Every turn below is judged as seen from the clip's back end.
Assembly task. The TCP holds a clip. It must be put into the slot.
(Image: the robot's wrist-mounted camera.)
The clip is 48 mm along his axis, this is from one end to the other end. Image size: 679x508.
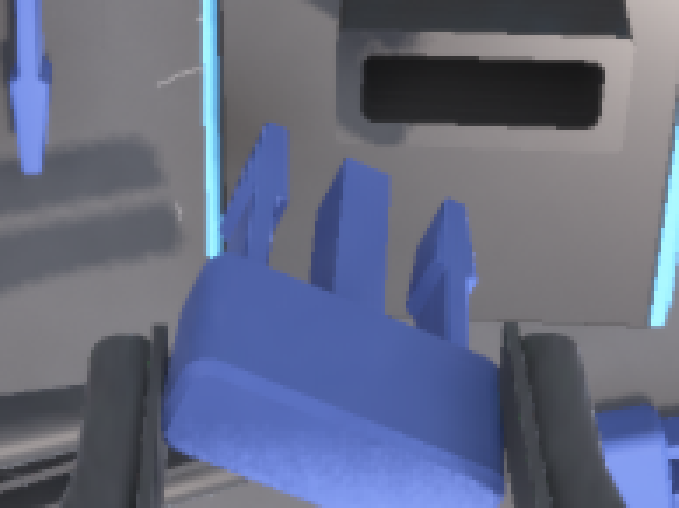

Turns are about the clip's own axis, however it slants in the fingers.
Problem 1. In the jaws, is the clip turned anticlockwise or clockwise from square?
clockwise

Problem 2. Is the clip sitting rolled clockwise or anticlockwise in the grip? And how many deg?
clockwise, 24°
